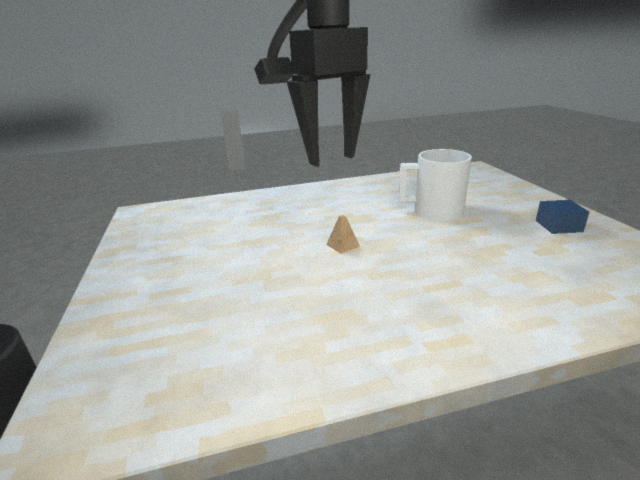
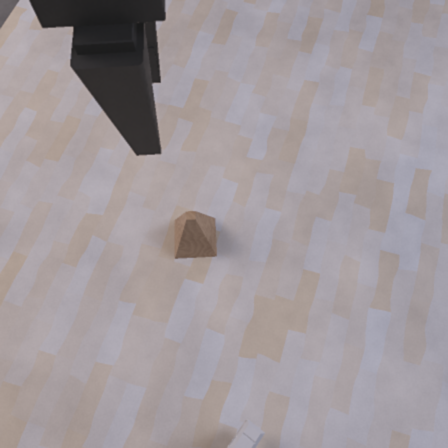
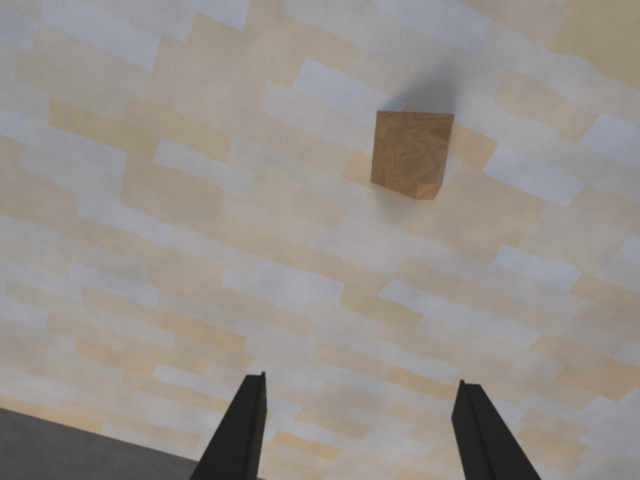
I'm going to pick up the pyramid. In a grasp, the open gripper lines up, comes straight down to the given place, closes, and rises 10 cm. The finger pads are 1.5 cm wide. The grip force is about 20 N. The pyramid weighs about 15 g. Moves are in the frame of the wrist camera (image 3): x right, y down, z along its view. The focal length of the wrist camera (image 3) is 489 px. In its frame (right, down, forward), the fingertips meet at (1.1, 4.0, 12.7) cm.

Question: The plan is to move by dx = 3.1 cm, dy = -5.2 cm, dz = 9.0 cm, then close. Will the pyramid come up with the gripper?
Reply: No.

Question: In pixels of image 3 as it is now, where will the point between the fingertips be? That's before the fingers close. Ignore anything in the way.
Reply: (414, 213)

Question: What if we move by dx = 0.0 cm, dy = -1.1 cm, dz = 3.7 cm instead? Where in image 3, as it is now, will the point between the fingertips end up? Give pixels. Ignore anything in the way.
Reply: (350, 328)

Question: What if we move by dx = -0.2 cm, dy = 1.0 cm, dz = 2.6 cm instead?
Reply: (346, 400)

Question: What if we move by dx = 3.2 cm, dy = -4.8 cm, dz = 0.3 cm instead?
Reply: (479, 212)

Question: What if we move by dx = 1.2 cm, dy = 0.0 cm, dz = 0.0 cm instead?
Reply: (406, 395)

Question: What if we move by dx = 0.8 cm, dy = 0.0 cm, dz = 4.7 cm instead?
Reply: (371, 352)

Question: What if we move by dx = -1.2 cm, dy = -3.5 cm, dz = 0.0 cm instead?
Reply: (314, 260)

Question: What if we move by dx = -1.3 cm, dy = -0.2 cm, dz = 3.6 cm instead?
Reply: (312, 354)
